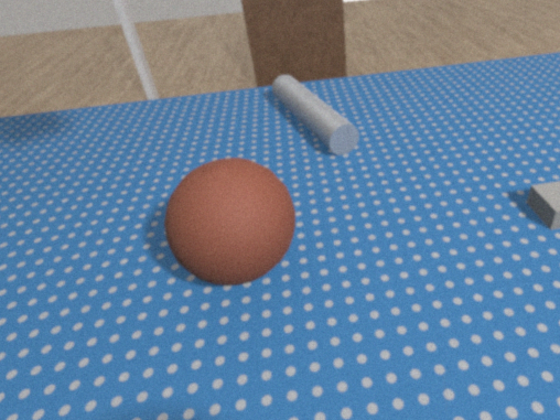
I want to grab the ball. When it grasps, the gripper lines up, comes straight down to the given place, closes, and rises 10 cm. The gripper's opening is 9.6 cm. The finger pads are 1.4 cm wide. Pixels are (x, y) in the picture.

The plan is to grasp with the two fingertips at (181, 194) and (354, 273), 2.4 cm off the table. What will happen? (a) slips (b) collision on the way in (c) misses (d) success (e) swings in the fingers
d
